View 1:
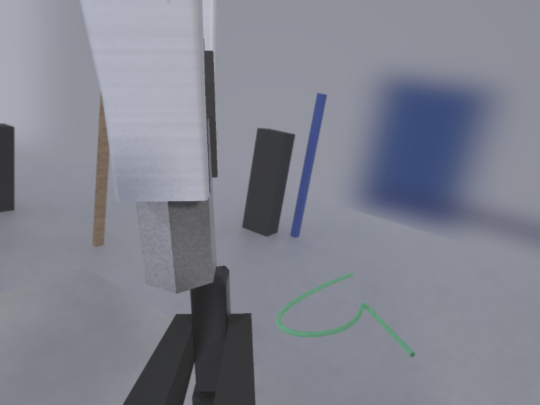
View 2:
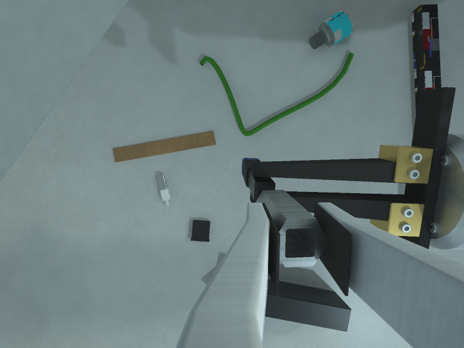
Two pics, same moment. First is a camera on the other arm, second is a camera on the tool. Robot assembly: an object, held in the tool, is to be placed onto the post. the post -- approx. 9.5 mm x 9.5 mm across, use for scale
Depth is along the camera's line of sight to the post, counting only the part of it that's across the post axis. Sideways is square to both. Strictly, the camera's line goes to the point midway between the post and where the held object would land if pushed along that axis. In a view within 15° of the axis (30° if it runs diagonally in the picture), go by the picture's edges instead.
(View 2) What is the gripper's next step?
Swing the object's back end 4° left and 2° closer to the camera, pivoting on its leading end. Turn it 2° clockwise, as seen from its back end. Shift the object 7.4 mm closer to the camera. Then push it straight on.
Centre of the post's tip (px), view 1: (209, 270)
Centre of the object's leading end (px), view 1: (183, 274)
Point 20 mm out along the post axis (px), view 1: (206, 198)
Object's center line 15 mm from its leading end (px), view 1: (178, 220)
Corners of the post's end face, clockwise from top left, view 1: (197, 265), (226, 264), (222, 277), (192, 277)
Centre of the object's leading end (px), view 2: (272, 207)
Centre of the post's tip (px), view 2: (265, 193)
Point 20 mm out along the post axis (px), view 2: (272, 206)
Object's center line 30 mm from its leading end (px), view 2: (292, 232)
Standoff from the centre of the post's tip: 0.8 mm
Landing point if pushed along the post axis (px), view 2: (272, 207)
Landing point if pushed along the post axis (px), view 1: (183, 277)
